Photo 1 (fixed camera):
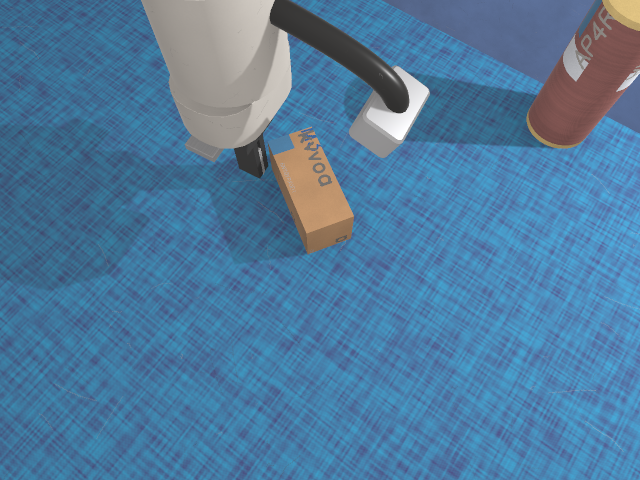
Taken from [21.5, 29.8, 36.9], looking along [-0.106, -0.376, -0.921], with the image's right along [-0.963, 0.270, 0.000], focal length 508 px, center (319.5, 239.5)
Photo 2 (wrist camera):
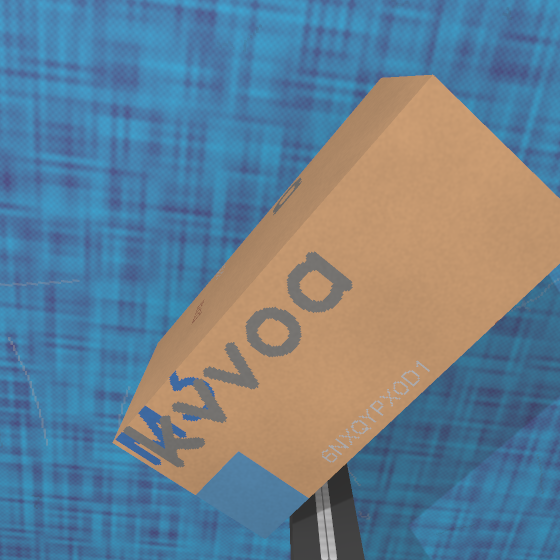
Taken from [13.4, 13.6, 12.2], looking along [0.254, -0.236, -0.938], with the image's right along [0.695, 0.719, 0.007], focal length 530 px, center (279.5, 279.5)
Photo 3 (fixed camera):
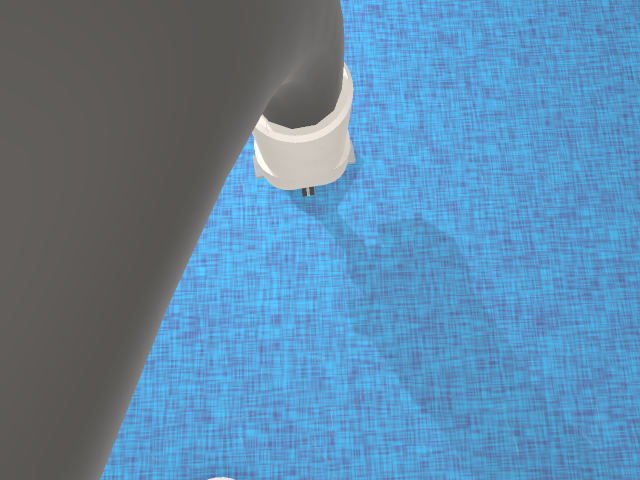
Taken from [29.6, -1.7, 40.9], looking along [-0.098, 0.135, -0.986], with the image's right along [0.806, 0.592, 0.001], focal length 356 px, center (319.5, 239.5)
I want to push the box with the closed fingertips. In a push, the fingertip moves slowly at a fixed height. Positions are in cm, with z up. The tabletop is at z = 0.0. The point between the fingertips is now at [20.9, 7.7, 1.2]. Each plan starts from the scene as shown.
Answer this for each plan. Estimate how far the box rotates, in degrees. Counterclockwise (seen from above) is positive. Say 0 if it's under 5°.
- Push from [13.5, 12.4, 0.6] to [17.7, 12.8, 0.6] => -41
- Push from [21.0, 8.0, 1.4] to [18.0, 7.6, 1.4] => -25
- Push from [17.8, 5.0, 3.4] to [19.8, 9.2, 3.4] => 27
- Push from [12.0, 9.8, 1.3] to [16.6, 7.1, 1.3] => 18
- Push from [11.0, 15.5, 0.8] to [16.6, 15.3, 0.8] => -26
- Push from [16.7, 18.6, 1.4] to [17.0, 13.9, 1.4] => 0
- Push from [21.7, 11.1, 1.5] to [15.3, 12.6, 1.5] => 41
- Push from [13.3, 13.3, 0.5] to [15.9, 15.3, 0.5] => -23
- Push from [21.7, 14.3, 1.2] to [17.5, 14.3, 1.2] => 24
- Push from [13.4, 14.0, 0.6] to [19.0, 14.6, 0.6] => -50
